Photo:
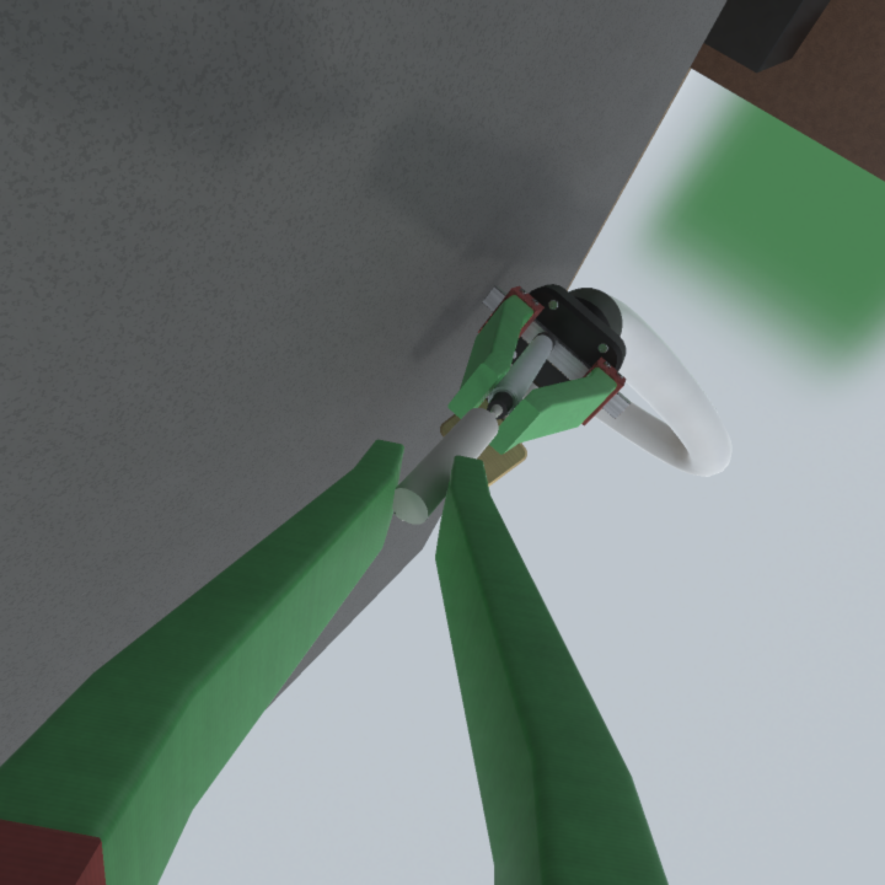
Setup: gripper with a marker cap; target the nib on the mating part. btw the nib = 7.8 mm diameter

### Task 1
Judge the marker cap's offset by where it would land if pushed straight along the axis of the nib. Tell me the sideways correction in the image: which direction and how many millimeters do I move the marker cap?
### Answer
Left, 1.2 mm
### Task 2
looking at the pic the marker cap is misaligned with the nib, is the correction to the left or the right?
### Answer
to the left
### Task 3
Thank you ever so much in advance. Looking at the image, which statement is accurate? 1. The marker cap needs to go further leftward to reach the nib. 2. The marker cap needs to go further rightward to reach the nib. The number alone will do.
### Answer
1
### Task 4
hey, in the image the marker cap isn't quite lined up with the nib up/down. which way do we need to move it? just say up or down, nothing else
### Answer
down
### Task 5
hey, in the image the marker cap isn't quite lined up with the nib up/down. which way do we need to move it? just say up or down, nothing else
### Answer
down
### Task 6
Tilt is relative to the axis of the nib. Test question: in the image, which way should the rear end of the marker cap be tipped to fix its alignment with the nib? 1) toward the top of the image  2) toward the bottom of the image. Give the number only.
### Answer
1
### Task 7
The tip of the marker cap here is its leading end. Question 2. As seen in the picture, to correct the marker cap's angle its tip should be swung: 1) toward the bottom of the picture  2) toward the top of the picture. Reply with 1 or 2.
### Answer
1
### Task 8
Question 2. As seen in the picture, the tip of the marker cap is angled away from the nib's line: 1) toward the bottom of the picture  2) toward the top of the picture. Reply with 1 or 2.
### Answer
2
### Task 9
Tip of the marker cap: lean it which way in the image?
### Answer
Left
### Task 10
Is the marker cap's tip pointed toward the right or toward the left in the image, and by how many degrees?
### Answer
Toward the right, 11°
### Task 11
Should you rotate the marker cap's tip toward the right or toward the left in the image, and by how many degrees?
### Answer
Toward the left, 11°
